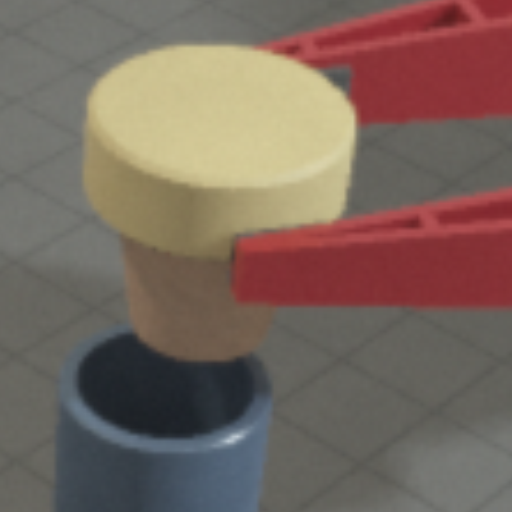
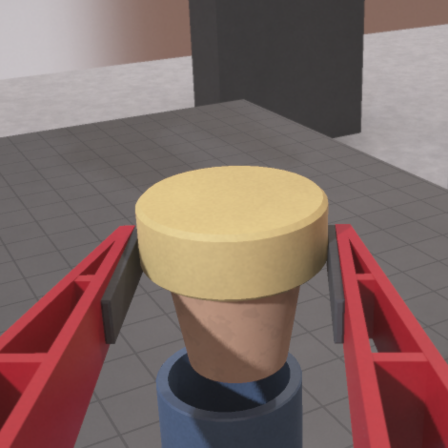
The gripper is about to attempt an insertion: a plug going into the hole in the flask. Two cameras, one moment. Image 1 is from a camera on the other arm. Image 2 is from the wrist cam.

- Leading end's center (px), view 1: (199, 319)
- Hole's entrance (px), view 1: (165, 382)
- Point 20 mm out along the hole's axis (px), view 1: (174, 275)
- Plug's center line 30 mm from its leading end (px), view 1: (217, 149)
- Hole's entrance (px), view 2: (229, 374)
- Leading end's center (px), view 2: (238, 353)
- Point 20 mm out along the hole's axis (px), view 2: (225, 296)
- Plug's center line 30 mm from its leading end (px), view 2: (233, 226)
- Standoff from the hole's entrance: 9.1 mm
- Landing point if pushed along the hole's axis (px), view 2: (239, 388)
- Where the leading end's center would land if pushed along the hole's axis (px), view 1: (195, 366)
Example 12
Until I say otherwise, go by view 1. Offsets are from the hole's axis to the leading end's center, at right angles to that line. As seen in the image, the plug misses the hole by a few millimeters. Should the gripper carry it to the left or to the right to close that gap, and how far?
To the left, 4.4 mm
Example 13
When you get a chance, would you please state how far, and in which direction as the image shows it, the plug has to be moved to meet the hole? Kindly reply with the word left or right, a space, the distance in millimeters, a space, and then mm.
left 4.4 mm
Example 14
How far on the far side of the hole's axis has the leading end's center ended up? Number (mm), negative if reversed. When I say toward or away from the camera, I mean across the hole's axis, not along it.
+4.6
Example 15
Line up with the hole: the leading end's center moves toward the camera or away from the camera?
Toward
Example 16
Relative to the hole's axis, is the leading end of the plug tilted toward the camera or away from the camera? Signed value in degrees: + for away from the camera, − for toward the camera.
0
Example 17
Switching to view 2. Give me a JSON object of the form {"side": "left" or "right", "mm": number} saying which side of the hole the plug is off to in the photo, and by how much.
{"side": "right", "mm": 2.2}
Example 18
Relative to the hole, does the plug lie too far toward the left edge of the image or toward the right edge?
It lies too far toward the right edge.
